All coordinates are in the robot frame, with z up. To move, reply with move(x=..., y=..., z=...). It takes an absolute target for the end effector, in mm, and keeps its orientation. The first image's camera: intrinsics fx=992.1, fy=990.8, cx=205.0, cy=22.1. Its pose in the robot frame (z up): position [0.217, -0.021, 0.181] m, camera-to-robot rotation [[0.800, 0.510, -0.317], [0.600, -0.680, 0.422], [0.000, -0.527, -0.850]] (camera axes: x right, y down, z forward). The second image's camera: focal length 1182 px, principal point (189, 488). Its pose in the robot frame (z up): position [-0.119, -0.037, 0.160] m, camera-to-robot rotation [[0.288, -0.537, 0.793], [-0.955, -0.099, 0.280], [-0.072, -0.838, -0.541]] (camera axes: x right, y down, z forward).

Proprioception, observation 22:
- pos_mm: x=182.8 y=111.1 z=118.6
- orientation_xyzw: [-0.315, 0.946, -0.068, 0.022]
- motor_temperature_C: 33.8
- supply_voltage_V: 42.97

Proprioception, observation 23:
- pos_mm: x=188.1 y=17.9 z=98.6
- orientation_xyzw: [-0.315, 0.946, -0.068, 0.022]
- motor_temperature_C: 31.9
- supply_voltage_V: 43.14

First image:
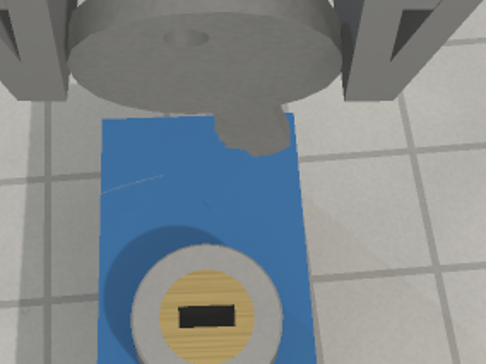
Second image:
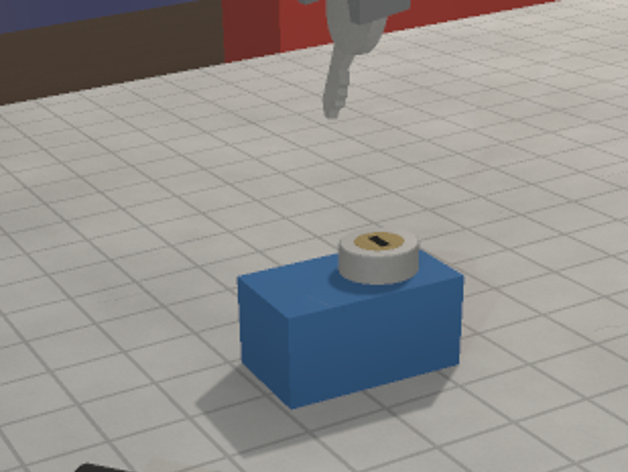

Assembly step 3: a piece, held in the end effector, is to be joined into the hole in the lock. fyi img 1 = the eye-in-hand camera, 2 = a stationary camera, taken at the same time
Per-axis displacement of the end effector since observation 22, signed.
x=5.3 y=-93.2 z=-20.0

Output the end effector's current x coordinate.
188.1

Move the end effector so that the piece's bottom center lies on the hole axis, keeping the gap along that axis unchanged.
move(x=189.6, y=4.9, z=98.6)

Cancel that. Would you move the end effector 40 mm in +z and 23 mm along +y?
move(x=188.1, y=40.9, z=138.6)
